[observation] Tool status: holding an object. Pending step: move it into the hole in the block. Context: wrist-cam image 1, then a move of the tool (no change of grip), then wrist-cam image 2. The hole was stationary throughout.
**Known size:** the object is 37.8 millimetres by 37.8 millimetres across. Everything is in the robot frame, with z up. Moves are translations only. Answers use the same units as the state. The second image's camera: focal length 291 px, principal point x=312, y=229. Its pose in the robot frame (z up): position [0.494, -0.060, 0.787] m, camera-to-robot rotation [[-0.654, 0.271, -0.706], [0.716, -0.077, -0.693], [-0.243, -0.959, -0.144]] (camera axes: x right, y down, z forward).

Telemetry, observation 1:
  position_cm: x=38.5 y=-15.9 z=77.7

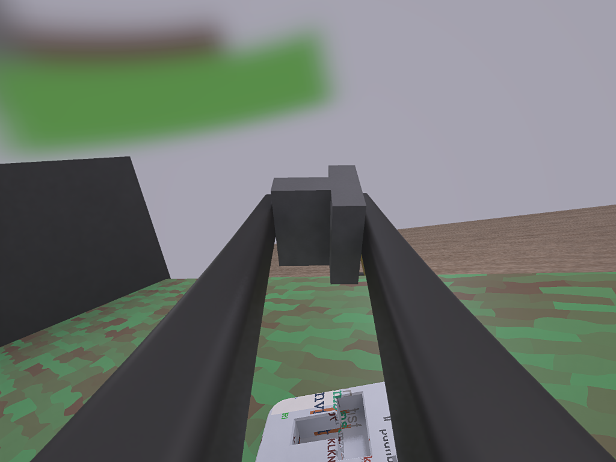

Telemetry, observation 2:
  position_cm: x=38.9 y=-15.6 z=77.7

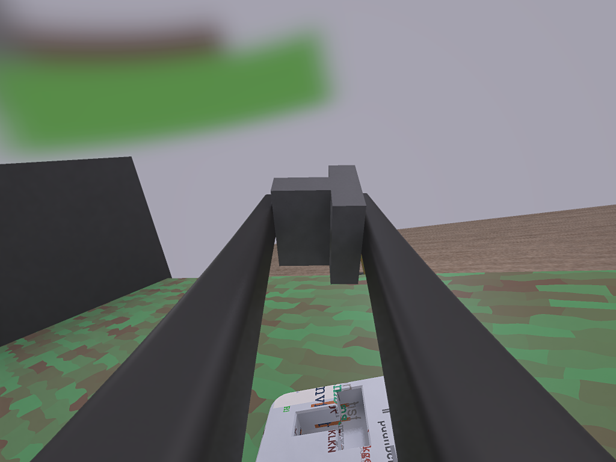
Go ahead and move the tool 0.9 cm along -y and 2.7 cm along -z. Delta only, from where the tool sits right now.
x=0.0 y=-0.9 z=-2.7

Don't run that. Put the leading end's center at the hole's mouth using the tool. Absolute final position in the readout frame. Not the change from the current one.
x=39.8 y=-16.9 z=68.3

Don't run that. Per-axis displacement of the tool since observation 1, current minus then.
x=0.4 y=0.3 z=0.0
